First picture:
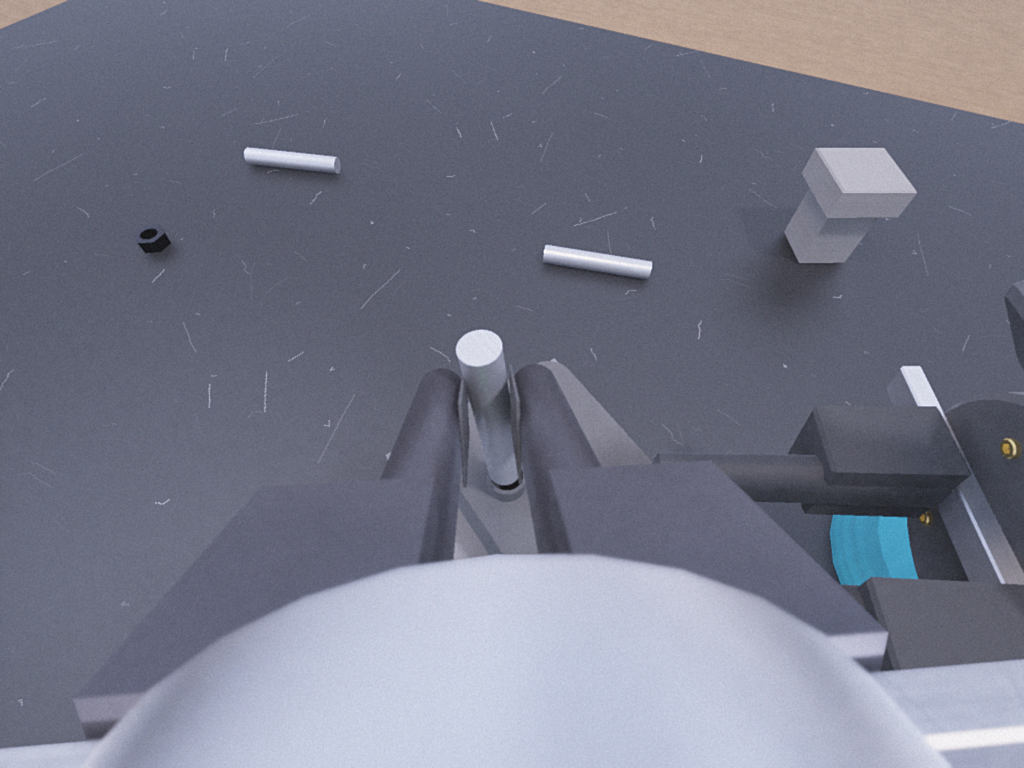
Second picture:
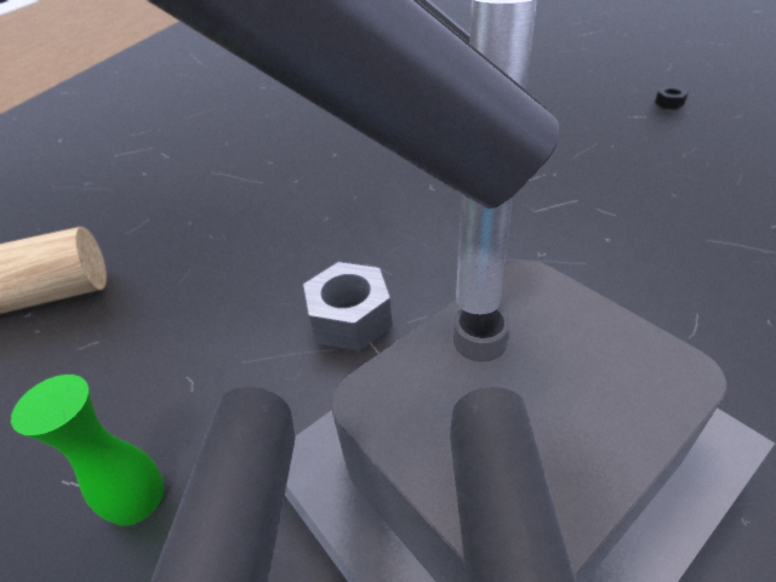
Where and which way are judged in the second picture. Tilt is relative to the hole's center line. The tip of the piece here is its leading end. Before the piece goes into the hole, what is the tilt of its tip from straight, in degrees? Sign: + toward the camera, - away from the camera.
+5.9°
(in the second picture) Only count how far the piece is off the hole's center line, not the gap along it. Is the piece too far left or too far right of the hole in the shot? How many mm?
Left, 1 mm
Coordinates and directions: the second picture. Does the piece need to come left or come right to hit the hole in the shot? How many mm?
Right, 1 mm
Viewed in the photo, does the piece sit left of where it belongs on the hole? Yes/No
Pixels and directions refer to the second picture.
Yes
